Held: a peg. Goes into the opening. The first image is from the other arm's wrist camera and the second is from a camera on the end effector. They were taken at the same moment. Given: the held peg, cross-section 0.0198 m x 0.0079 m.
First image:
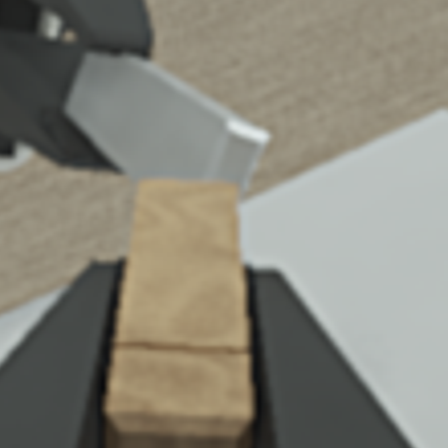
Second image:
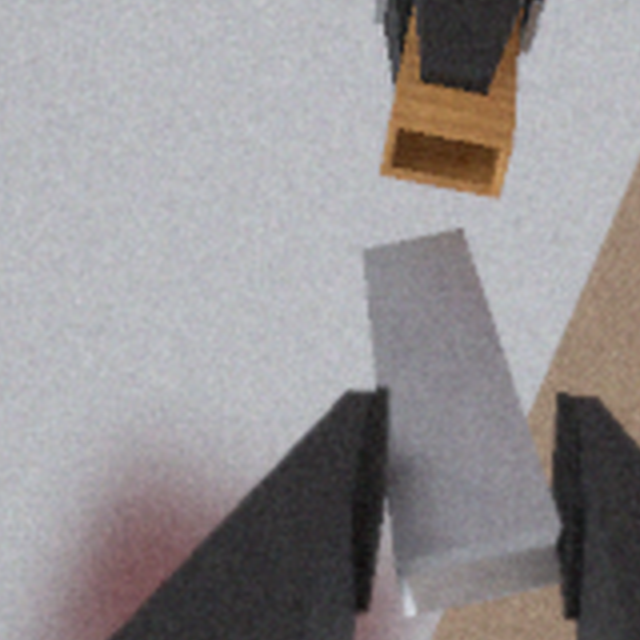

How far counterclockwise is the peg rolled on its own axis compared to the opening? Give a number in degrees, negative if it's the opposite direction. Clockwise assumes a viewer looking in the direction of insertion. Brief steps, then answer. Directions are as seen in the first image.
Across its tip, its midline runs from (207, 233) to (247, 135)
Matched to the opening, that would run from (226, 235) to (229, 132)
So it's rolled about 21° counterclockwise
Answer: +21
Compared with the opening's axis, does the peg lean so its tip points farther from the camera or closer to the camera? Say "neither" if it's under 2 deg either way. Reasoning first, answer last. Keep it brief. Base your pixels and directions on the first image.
Tip at (227, 184)
50 mm back along its center line: (148, 121)
If it were straight, that would be at (224, 93)
The difference has a component of 24.3 px farther from the camera
At about 4.68 px/mm, that's 24.3 / 4.68 = 5.2 mm
Its rear end leans asin(5.2 / 50) = 6° that way, so its tip points closer to the camera
Answer: closer
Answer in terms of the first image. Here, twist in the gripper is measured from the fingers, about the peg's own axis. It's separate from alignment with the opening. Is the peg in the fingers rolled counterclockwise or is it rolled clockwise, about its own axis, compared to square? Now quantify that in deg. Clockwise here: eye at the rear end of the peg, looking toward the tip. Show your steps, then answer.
Across its tip, its midline runs from (207, 233) to (247, 135)
Square in the fingers, that would run from (217, 235) to (237, 133)
So it's rolled about 12° counterclockwise
Answer: counterclockwise, 12 deg
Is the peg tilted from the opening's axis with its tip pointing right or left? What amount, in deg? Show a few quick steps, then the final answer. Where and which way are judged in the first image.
Tip at (227, 184)
50 mm back along its center line: (148, 121)
If it were straight, that would be at (224, 93)
The difference has a component of 75.0 px left
At about 4.92 px/mm, that's 75.0 / 4.92 = 15.2 mm
Its rear end leans asin(15.2 / 50) = 18° that way, so its tip points right
Answer: right, 18 deg
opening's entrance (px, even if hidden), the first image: (185, 262)
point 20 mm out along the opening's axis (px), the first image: (187, 209)
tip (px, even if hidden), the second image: (416, 254)
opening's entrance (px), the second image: (445, 160)
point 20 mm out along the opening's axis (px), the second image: (437, 216)
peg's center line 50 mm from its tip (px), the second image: (441, 372)
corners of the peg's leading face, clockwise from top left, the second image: (368, 251), (457, 232), (462, 258), (374, 277)
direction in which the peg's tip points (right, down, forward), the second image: [-0.10, -0.39, 0.92]
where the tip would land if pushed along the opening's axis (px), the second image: (426, 182)
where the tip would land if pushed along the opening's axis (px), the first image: (230, 247)
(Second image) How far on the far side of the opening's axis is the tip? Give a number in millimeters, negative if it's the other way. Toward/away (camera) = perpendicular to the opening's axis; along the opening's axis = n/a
+6.3
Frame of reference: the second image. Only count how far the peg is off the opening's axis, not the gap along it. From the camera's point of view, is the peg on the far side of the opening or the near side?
The far side
